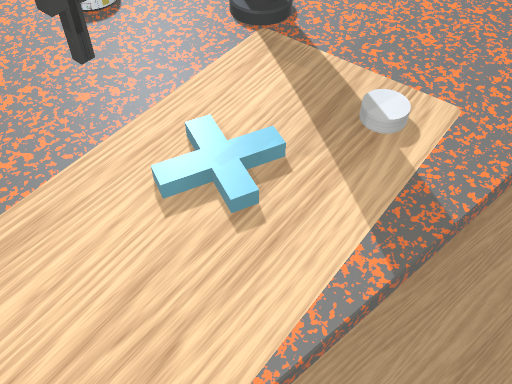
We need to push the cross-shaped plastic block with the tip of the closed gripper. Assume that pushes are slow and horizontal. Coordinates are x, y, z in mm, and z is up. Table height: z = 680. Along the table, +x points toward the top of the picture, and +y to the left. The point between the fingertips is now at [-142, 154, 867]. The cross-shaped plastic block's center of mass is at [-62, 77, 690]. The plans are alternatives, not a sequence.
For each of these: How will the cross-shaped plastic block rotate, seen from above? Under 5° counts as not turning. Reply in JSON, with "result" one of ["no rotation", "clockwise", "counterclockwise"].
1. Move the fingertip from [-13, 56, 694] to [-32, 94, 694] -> {"result": "counterclockwise"}
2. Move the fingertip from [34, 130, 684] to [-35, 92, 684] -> {"result": "no rotation"}
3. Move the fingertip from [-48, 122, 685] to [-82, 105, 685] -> {"result": "counterclockwise"}
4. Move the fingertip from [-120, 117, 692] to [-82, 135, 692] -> {"result": "clockwise"}
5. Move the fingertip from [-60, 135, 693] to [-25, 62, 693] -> {"result": "clockwise"}
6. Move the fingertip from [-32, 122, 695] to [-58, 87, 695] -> {"result": "no rotation"}
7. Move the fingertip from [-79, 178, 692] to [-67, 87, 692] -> {"result": "counterclockwise"}
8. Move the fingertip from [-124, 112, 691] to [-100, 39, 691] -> {"result": "counterclockwise"}
